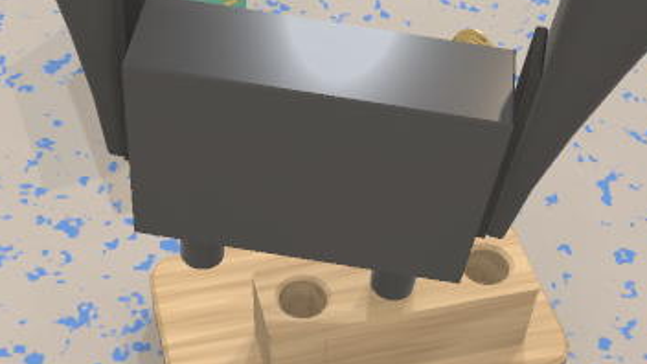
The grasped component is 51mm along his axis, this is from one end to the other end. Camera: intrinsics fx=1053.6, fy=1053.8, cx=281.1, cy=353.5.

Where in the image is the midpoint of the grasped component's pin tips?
[296, 269]
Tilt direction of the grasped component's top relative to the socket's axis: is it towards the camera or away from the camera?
Towards
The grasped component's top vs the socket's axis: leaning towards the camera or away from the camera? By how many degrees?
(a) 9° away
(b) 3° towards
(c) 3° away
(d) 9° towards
b
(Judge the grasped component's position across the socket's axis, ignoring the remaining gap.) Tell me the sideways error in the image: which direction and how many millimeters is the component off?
Left, 18.9 mm
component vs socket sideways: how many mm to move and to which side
18.9 mm, right
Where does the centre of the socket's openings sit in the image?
[395, 280]
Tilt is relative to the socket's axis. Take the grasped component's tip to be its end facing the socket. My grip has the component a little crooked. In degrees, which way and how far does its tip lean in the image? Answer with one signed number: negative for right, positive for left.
4°
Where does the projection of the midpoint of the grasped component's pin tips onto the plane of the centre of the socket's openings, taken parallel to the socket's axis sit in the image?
[296, 276]
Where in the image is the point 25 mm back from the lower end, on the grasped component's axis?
[308, 178]
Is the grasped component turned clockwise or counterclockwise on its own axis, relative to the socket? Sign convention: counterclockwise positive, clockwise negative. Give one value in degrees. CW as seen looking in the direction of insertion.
-21
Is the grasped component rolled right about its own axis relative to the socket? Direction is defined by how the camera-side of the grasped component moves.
No
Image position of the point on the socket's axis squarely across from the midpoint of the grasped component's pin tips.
[396, 273]
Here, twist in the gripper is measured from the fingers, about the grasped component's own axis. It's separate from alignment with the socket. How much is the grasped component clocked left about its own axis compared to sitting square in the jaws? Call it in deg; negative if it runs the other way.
-4
